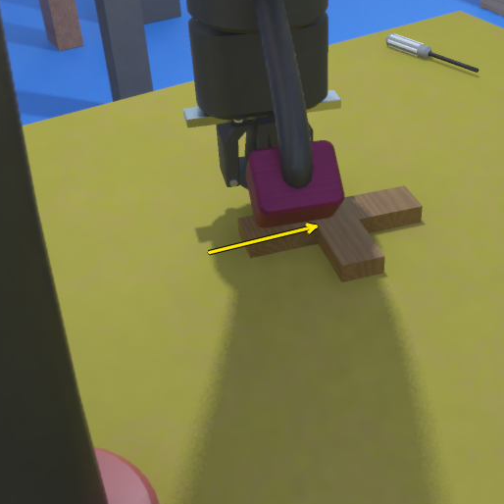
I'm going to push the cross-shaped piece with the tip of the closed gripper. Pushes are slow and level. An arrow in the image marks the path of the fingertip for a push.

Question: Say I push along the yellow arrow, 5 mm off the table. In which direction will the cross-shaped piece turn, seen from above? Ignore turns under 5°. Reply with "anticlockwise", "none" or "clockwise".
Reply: none
